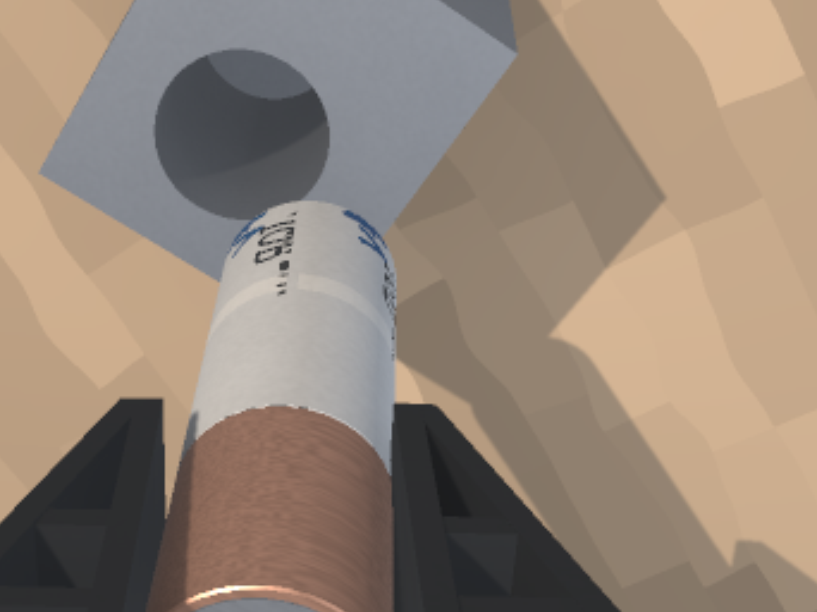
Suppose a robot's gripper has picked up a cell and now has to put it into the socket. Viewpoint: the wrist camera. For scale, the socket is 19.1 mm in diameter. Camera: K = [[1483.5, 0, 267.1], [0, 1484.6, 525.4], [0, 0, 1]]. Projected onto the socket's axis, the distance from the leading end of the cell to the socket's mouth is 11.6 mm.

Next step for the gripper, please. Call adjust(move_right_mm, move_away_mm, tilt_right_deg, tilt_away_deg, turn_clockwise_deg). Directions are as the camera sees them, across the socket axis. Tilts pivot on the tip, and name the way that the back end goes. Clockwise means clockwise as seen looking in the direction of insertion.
adjust(-10.2, -9.3, -1, 0, 0)
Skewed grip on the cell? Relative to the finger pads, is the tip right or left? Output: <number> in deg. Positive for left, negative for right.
-3
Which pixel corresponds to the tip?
(309, 280)
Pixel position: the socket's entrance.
(241, 137)
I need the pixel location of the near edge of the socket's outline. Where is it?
(257, 51)
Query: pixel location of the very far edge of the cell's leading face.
(292, 355)
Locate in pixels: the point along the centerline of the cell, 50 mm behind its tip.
(276, 563)
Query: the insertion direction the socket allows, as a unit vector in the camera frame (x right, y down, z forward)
[0.09, -0.58, 0.81]
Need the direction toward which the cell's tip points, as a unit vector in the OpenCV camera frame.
[0.08, -0.58, 0.81]
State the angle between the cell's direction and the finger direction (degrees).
6°
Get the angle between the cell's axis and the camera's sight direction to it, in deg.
26°
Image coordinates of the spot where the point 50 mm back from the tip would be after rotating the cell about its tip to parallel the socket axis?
(269, 563)
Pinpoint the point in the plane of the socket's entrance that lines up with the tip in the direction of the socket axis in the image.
(316, 234)
